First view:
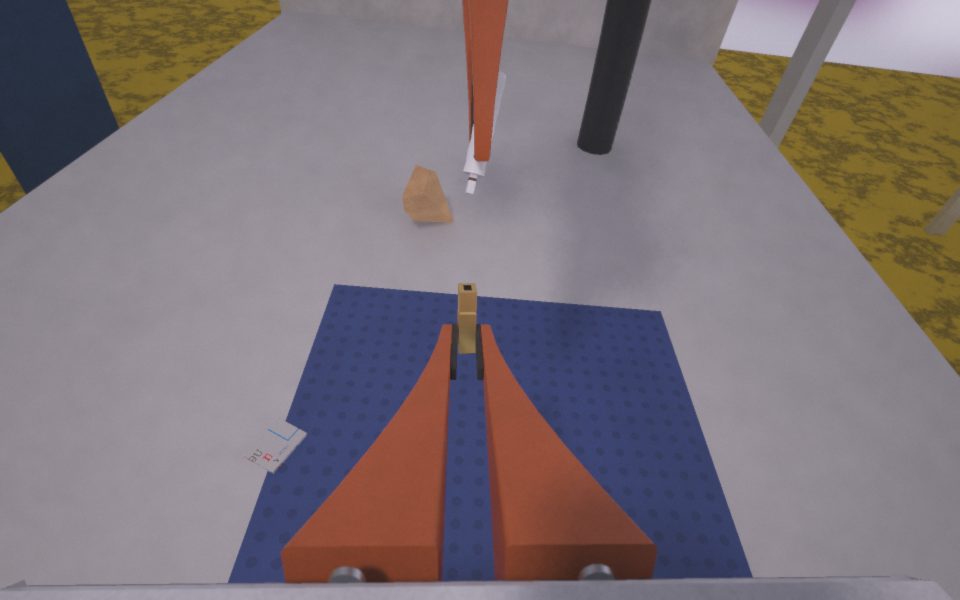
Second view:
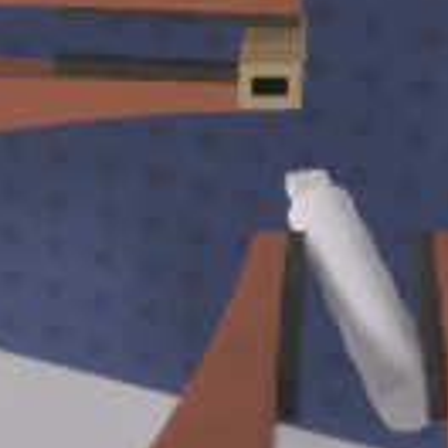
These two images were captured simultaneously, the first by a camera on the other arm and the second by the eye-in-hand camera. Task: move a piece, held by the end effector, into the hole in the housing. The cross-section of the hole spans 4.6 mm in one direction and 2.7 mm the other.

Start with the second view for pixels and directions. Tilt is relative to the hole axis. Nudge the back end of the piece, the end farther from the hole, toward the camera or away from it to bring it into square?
Toward the camera
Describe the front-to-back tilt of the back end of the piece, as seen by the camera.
Leaning away from the camera
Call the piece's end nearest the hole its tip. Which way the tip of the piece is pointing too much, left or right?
It points too much to the left.
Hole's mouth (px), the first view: (467, 287)
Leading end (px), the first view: (469, 193)
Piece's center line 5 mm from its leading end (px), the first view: (472, 177)
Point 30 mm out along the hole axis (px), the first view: (469, 198)
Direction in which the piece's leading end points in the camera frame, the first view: [-0.22, 0.97, 0.12]
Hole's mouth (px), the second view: (270, 86)
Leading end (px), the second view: (305, 179)
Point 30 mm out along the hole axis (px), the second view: (258, 176)
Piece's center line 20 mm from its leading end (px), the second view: (359, 291)
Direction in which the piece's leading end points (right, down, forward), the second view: [-0.32, -0.53, 0.78]
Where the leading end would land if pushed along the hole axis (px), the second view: (310, 89)
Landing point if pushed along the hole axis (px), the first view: (467, 281)
